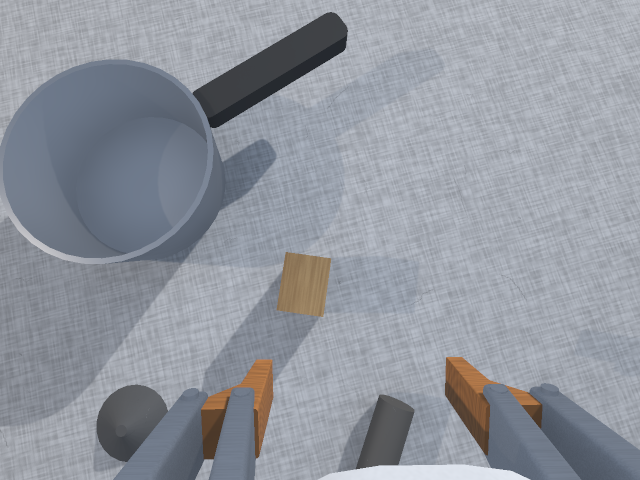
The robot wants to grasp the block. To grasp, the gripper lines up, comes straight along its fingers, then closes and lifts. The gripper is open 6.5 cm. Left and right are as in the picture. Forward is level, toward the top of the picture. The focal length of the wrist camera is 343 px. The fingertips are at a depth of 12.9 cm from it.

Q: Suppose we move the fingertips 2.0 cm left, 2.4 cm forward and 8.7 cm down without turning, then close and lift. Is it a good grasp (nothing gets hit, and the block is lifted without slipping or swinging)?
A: Yes

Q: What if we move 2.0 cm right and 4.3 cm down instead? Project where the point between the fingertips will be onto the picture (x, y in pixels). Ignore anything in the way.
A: (388, 356)

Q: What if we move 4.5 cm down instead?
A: (349, 356)

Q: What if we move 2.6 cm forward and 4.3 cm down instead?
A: (348, 303)

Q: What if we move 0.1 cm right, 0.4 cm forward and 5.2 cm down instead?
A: (349, 345)

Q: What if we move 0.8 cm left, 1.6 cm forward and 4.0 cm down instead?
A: (333, 324)

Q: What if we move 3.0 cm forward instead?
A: (357, 297)

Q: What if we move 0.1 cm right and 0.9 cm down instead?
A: (359, 372)

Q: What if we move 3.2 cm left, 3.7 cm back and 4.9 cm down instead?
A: (285, 431)
